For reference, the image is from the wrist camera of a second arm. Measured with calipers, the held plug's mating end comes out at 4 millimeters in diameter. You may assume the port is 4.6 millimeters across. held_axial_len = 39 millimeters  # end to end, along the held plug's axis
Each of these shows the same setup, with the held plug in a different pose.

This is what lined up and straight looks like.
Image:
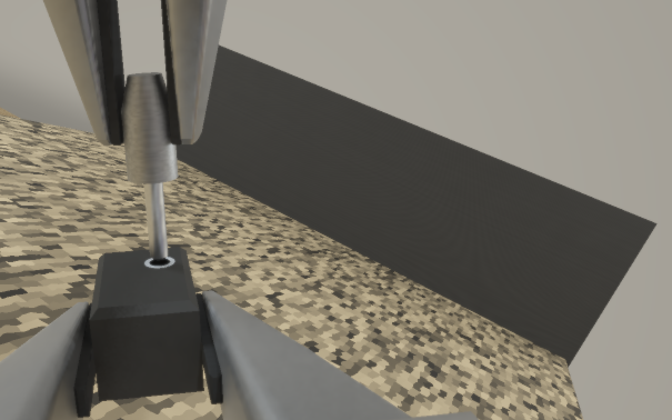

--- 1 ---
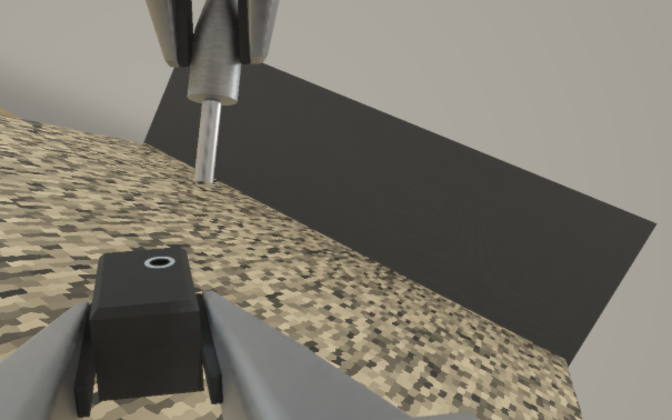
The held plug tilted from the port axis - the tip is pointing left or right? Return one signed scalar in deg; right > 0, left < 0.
-10

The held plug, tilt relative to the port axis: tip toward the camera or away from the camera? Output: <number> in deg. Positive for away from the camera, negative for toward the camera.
-19
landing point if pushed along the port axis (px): (207, 260)

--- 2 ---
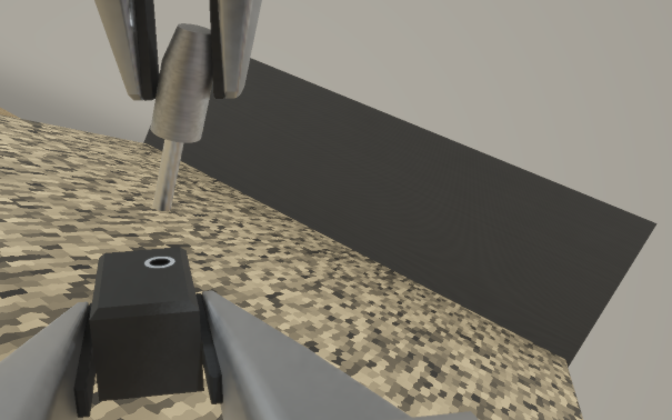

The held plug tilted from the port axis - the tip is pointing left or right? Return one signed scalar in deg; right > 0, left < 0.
-13

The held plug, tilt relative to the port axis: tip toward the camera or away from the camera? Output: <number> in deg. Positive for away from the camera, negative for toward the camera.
12
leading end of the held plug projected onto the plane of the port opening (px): (165, 255)

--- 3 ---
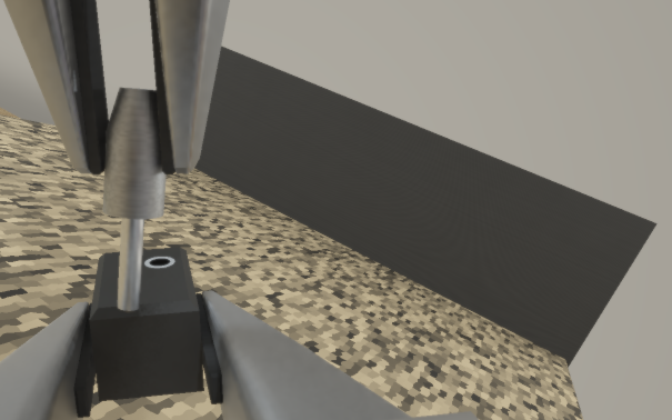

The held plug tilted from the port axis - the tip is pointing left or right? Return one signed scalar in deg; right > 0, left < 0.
-8

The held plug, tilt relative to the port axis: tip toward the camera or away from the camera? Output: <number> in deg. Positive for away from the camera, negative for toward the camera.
-5
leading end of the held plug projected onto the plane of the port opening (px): (128, 315)

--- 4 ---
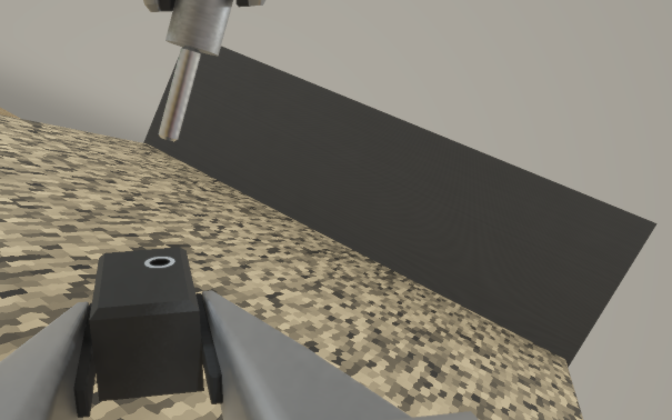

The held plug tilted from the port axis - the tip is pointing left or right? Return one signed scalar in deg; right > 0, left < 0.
-19

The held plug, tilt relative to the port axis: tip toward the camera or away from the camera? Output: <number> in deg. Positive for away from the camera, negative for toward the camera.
-5
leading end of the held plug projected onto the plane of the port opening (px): (176, 269)

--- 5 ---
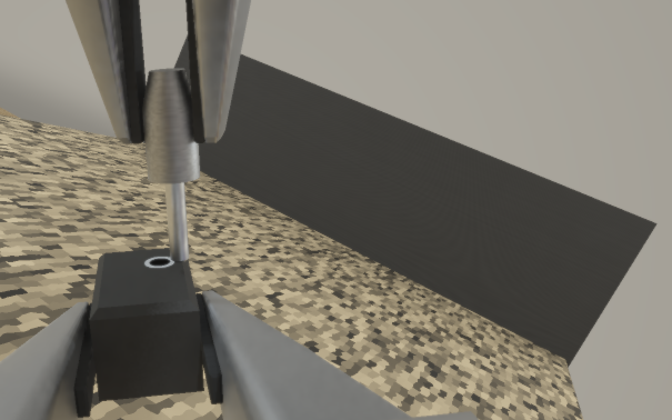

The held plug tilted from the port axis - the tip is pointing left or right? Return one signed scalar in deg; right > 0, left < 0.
0

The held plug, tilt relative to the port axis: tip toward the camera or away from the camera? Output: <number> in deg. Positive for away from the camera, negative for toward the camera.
0
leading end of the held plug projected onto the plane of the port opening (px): (180, 268)

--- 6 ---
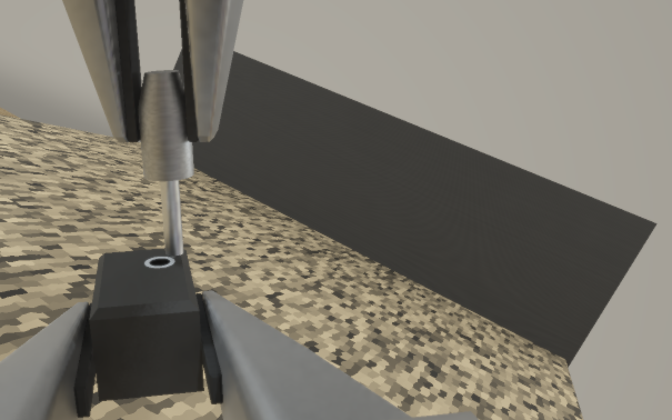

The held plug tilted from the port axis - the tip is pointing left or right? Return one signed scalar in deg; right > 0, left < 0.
0

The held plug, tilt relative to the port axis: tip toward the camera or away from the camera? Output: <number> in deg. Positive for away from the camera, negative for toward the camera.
0
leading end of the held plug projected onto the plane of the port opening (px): (175, 260)

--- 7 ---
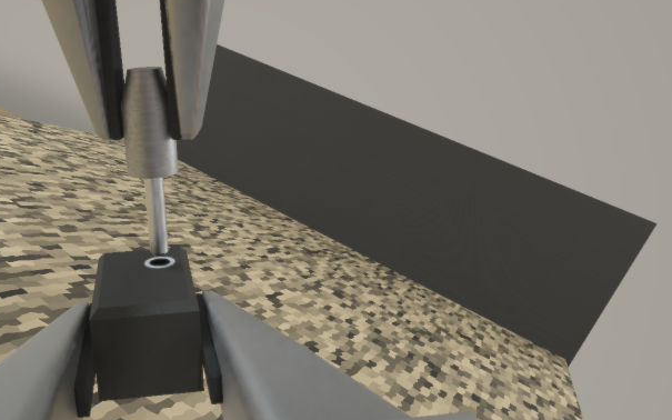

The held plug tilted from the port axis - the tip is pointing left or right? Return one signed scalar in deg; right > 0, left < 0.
0

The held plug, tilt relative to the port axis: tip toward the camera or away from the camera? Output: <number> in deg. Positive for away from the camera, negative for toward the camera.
0
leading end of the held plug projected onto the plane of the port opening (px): (160, 262)
